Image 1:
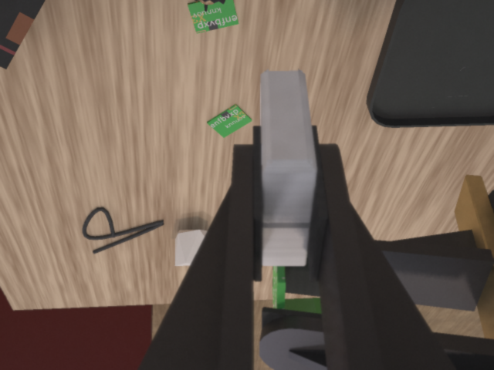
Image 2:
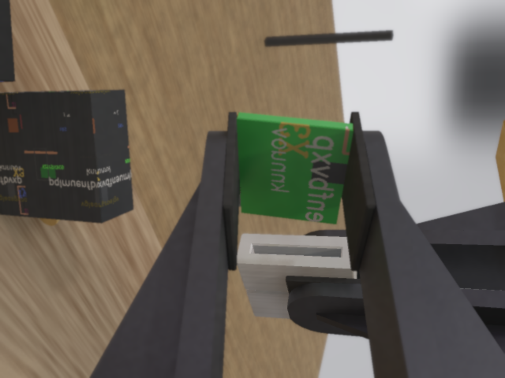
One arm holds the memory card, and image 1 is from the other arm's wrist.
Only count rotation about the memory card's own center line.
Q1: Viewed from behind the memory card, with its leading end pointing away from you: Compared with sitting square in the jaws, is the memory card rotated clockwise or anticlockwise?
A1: Clockwise
